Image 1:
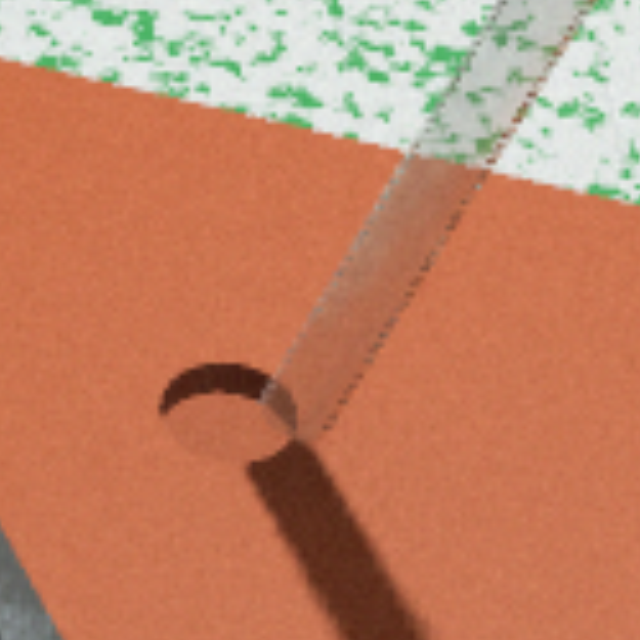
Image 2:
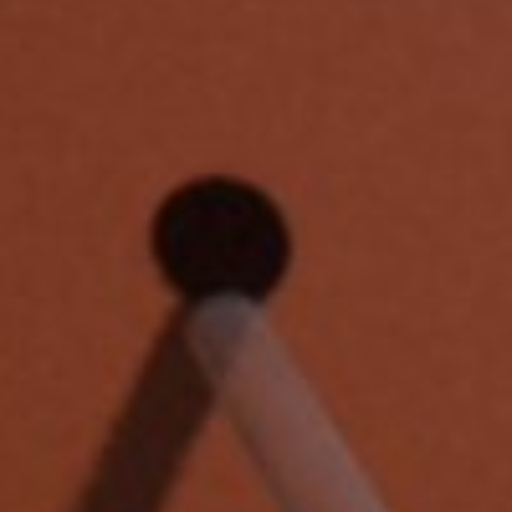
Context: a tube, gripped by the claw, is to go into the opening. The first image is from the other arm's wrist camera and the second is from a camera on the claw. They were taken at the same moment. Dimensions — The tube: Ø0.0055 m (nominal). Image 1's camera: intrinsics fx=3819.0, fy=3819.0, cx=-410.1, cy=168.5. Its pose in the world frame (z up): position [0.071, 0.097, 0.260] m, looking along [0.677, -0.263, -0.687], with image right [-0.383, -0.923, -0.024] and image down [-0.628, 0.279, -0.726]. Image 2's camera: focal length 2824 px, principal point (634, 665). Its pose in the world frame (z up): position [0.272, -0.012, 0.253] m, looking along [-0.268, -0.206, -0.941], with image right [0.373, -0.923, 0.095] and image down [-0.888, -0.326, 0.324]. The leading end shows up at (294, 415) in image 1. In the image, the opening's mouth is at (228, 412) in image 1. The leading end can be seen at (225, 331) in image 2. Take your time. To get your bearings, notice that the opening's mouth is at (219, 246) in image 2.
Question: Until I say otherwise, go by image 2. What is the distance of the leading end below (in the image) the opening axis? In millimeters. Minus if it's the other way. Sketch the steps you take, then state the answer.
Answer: Leading end at (225, 331), opening at (219, 246)
Gap along the axis ≈ 3.5 mm
Pushed straight in, it lands at (227, 320)
Its miss has a component of 75.0 px down in the image
Scale that way ≈ 13.77 px/mm
Offset = 75.0 / 13.77 = 5.4 mm
So: 5.4

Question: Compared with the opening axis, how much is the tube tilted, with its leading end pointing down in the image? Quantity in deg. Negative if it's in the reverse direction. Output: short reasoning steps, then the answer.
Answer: Leading end at (225, 331)
20 mm back along its center line: (295, 450)
If it were straight, that would be at (212, 397)
The difference has a component of 58.7 px down in the image
At about 15.01 px/mm, that's 58.7 / 15.01 = 3.9 mm
Its back end leans asin(3.9 / 20) = 11° that way, so its leading end points up in the image
So: -11

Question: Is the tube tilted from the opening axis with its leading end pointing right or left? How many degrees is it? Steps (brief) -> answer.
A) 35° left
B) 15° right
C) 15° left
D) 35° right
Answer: Leading end at (225, 331)
20 mm back along its center line: (295, 450)
If it were straight, that would be at (212, 397)
The difference has a component of 79.9 px right
At about 15.52 px/mm, that's 79.9 / 15.52 = 5.1 mm
Its back end leans asin(5.1 / 20) = 15° that way, so its leading end points left
So: C
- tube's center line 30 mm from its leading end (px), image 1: (475, 116)
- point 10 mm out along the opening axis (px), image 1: (241, 318)
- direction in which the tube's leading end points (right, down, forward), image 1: [-0.30, 0.72, 0.63]
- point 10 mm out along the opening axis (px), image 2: (213, 273)
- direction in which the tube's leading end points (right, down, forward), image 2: [-0.35, -0.48, 0.80]
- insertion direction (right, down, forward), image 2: [-0.10, -0.32, 0.94]
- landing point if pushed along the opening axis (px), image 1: (289, 447)

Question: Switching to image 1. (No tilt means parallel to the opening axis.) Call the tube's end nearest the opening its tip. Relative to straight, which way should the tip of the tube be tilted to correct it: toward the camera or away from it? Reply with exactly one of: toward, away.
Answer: away

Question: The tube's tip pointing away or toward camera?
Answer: toward
